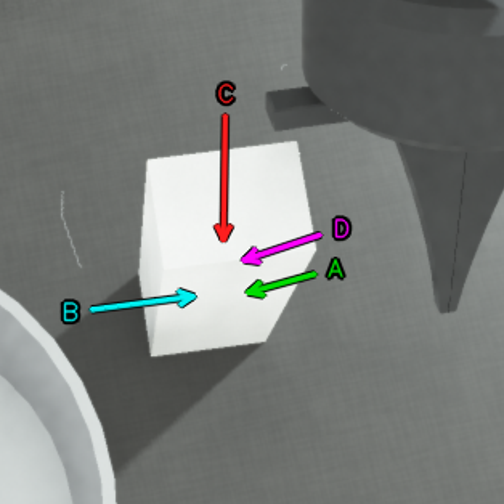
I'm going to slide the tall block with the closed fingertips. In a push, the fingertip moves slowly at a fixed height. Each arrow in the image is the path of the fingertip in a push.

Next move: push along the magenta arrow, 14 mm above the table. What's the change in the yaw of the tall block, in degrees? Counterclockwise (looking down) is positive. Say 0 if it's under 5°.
8
